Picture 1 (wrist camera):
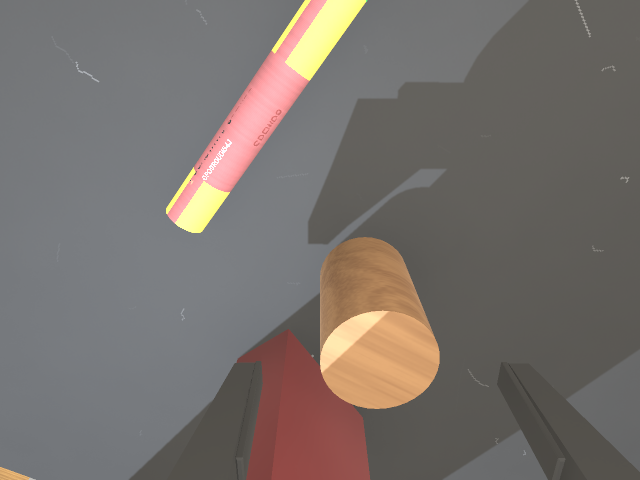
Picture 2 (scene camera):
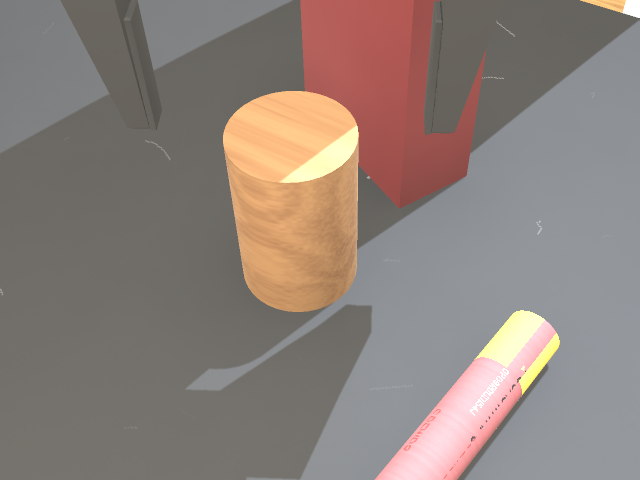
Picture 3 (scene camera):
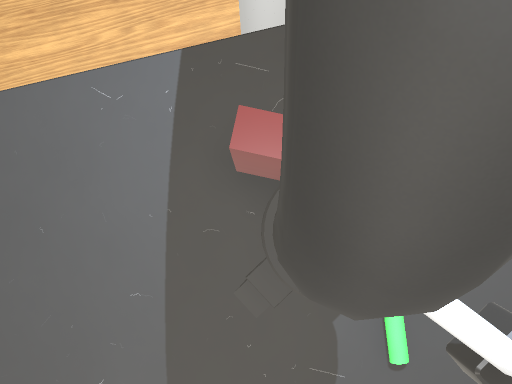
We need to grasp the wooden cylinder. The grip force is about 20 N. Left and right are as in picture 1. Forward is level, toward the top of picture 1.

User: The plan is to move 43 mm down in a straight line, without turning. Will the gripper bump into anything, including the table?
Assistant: No
